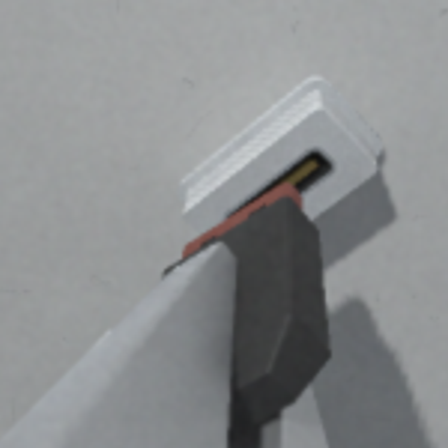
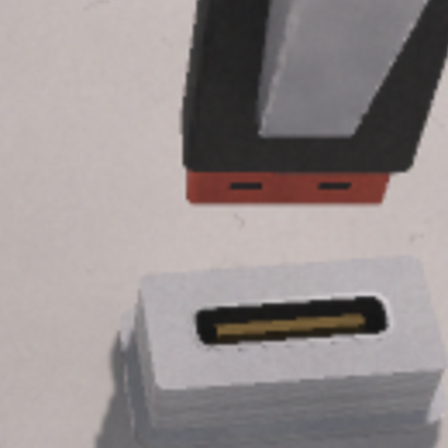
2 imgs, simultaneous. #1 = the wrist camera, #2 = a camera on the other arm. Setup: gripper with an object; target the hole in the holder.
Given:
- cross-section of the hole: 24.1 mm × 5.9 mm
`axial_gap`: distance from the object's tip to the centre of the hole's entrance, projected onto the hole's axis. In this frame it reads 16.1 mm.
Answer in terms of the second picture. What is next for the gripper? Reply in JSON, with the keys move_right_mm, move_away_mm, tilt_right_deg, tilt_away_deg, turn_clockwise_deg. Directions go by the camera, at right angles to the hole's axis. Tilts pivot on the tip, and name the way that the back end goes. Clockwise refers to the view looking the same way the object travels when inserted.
{"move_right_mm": 4.7, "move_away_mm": -5.9, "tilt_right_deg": 0, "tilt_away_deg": 0, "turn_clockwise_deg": -6}

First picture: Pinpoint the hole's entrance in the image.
[278, 193]

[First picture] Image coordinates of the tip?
[242, 223]

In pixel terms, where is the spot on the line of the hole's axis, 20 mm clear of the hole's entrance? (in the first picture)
[279, 255]

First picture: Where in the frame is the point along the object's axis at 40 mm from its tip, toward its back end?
[230, 405]

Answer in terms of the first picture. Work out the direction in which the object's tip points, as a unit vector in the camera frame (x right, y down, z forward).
[-0.03, -0.42, 0.91]

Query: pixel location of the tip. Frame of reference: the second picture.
[283, 190]

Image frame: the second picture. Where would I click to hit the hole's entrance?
[291, 321]

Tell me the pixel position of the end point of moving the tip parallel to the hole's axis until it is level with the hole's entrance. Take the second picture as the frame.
[263, 277]

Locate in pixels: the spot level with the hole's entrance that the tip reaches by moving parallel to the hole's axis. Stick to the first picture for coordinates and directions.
[245, 176]

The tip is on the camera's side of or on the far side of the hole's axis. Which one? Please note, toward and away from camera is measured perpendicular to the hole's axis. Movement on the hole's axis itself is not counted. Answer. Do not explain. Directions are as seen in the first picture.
Camera's side
